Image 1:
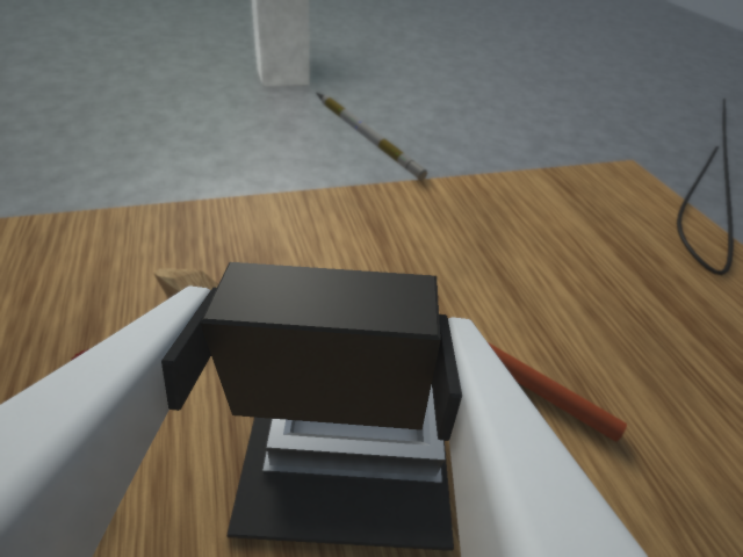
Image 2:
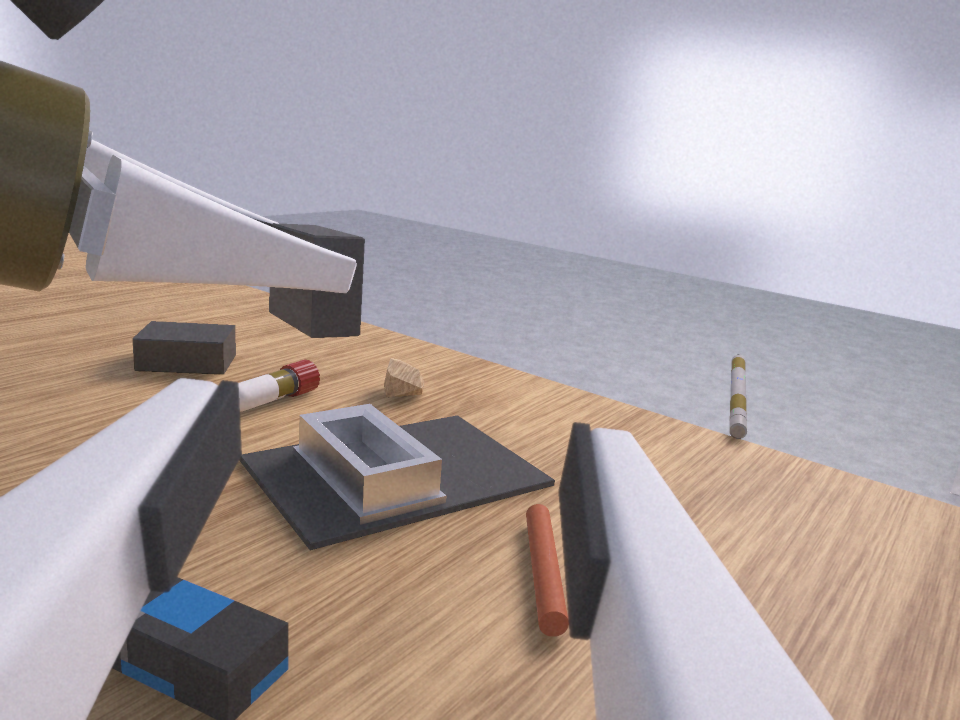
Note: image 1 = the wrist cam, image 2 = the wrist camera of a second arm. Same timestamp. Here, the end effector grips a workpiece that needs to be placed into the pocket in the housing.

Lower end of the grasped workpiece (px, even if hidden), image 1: (331,391)
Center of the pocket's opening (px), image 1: (359,409)
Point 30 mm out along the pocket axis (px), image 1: (366,363)
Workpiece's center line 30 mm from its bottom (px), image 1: (327,314)
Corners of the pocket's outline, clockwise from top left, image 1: (298,381), (422,390), (424,439), (289,429)
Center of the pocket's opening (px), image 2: (367,436)
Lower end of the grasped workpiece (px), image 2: (312,324)
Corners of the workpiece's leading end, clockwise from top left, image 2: (271,313), (312,312), (357,336), (311,338)
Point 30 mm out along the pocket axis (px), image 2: (370,365)
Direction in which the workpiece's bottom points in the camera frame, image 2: [-0.08, 0.97, 0.23]
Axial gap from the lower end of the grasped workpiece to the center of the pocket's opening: 0.046 m
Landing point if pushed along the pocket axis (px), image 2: (310,435)
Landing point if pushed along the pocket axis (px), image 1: (327,462)
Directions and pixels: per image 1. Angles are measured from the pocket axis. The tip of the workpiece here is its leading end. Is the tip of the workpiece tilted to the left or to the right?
The tip is tilted to the right.
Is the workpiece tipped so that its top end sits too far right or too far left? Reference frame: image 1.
left
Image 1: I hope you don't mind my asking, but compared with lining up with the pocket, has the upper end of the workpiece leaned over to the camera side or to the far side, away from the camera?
Far side
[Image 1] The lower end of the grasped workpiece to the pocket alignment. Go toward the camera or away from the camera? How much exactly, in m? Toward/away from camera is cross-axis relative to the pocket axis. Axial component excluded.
Away, 0.020 m
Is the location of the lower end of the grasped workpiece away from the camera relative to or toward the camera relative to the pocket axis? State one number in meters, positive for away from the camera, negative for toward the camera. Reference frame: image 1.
-0.020
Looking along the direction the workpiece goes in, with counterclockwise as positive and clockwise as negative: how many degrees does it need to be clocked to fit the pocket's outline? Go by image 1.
2°
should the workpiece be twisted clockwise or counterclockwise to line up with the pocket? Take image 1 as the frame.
counterclockwise
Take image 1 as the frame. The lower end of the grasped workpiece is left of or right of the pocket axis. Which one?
Left
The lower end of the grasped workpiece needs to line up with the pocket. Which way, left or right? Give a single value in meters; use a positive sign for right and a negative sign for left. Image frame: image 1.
0.009
